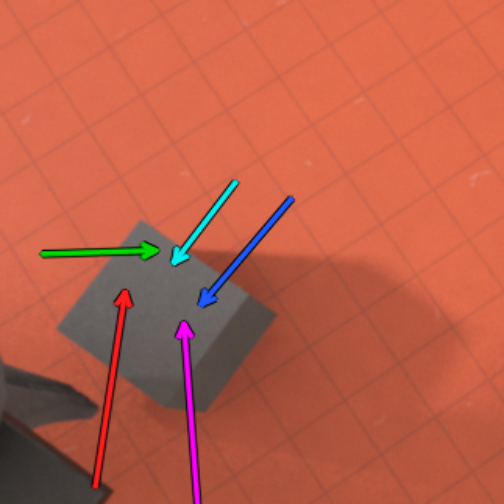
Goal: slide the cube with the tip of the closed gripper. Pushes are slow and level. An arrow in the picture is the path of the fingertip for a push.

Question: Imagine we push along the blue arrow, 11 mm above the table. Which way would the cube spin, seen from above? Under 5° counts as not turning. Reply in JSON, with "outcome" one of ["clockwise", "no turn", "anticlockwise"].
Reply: {"outcome": "no turn"}
